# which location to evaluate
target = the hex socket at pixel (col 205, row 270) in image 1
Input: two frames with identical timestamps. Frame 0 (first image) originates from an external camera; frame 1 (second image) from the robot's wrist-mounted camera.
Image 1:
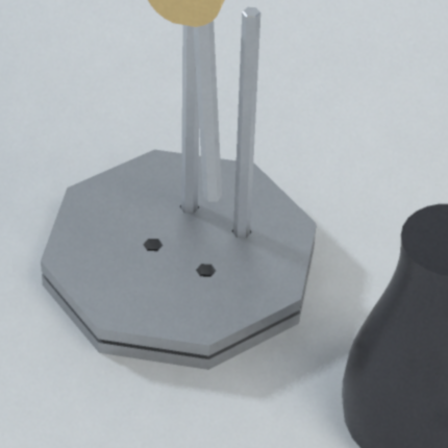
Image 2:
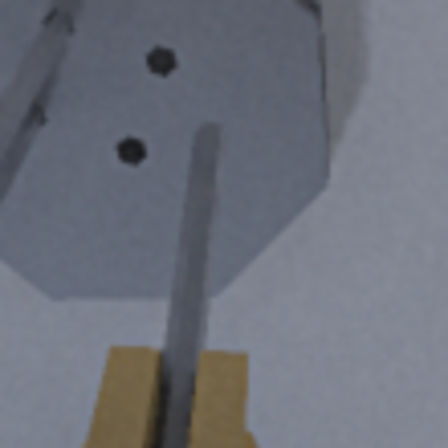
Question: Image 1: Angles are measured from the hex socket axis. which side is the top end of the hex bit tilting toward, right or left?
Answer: left
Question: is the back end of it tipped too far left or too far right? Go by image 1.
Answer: left
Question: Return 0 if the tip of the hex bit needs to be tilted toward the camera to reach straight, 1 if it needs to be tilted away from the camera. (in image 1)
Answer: 0
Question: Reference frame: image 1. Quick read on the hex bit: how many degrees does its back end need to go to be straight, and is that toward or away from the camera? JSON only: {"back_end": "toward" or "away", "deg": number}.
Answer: {"back_end": "away", "deg": 2}
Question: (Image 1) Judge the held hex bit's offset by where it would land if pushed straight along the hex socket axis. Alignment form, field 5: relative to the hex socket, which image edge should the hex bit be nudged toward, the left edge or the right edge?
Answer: Left edge
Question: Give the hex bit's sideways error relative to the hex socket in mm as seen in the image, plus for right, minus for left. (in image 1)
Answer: +0.9 mm
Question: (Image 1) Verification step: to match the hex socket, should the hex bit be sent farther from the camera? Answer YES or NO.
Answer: YES
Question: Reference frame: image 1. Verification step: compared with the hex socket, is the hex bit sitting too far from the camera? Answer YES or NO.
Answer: NO
